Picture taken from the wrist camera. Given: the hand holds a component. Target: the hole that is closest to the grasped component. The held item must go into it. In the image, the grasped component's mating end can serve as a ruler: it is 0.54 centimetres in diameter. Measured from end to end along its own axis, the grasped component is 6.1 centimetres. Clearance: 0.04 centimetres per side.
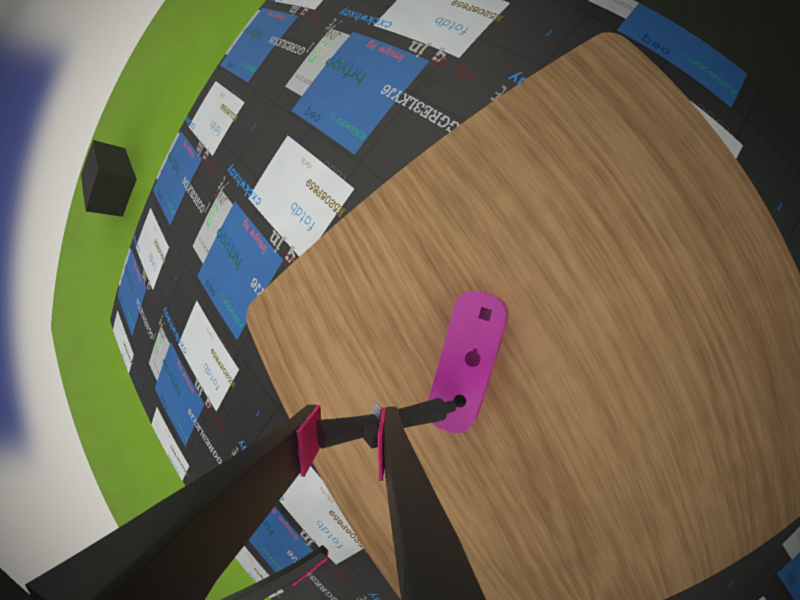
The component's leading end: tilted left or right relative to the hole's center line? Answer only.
right

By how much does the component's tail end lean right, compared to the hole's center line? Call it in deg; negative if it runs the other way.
-31

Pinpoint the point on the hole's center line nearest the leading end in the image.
(455, 404)

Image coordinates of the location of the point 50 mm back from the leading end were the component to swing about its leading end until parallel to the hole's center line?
(405, 450)

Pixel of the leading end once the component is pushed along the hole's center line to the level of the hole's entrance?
(456, 402)

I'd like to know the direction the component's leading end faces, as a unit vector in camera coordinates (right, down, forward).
[0.83, 0.00, 0.56]

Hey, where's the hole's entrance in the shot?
(459, 401)

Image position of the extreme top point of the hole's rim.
(459, 394)

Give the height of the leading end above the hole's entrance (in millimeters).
6.3 mm

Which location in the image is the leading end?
(452, 406)

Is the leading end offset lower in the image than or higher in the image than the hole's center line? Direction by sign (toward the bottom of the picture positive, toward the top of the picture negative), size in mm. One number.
0.7
